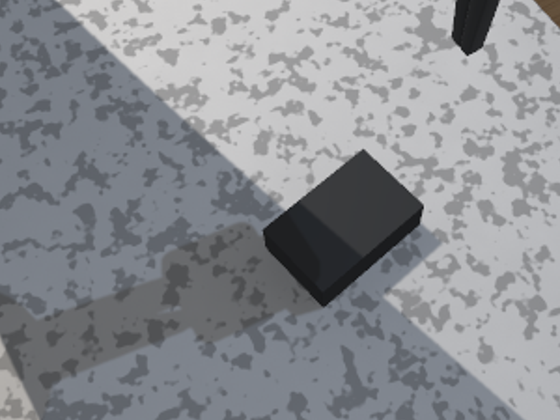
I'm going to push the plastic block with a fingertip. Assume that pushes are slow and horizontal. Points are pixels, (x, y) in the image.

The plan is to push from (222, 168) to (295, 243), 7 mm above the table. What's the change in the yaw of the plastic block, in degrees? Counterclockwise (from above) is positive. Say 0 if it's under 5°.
18
